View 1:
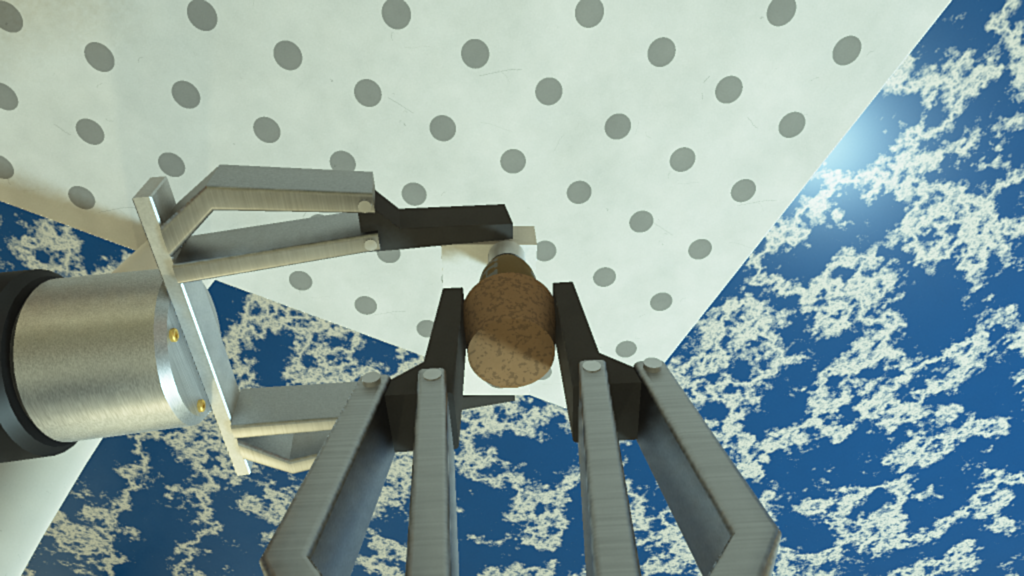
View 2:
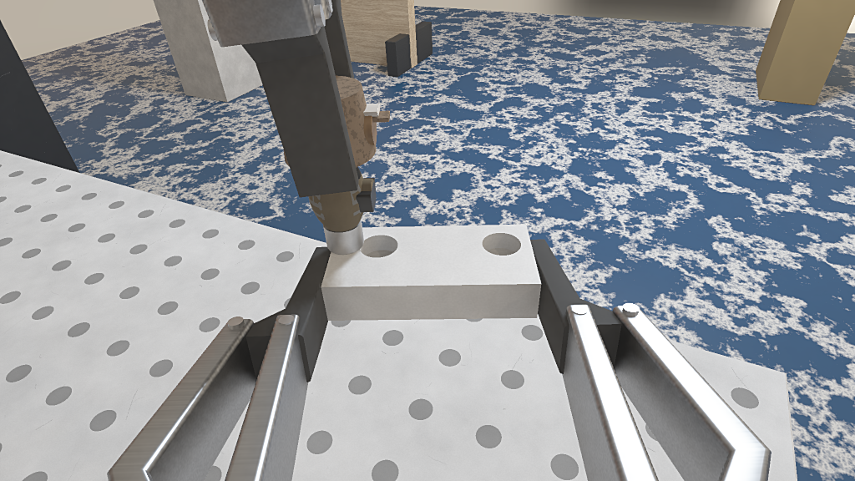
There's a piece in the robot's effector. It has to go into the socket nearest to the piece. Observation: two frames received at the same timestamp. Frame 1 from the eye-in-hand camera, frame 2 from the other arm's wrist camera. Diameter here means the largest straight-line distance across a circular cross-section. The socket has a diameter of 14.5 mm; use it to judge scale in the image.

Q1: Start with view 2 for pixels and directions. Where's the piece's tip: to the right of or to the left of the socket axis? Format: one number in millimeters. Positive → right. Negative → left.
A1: -12
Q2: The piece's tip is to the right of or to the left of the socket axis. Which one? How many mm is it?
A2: 12 mm left
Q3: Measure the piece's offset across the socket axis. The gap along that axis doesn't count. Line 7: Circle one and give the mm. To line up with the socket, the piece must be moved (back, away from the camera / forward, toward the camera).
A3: Forward, toward the camera, 4 mm
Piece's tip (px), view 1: (506, 256)
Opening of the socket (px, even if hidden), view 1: (502, 284)
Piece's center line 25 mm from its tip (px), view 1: (508, 291)
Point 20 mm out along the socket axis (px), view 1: (503, 313)
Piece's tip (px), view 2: (345, 244)
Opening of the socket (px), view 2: (378, 246)
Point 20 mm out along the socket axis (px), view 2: (373, 200)
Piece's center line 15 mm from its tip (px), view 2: (340, 211)
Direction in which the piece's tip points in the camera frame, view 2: [0.04, 0.81, 0.58]
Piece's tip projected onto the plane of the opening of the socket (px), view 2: (345, 244)
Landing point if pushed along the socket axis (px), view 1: (506, 256)
